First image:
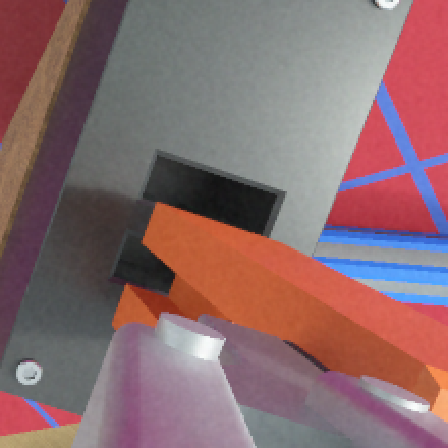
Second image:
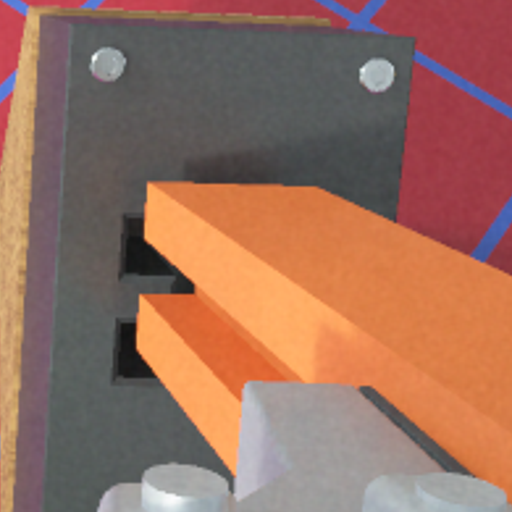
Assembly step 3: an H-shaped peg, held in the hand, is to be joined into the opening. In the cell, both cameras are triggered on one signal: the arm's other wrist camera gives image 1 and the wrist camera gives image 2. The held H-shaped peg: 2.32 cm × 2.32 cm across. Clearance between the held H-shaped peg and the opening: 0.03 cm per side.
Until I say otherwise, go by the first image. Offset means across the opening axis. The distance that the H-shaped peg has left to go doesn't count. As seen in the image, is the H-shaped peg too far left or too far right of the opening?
Too far left

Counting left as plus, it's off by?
2.3 mm

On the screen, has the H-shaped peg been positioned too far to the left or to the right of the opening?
It has been positioned too far to the left.

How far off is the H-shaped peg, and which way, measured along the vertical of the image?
6.9 mm toward the bottom

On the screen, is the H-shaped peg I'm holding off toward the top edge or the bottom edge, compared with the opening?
bottom

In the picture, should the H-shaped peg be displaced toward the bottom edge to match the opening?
No

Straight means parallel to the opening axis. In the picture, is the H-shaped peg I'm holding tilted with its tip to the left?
No

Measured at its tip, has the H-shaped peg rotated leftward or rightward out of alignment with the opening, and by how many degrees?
Rightward, 3°

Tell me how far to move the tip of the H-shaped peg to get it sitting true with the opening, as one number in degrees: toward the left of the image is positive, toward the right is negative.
3°
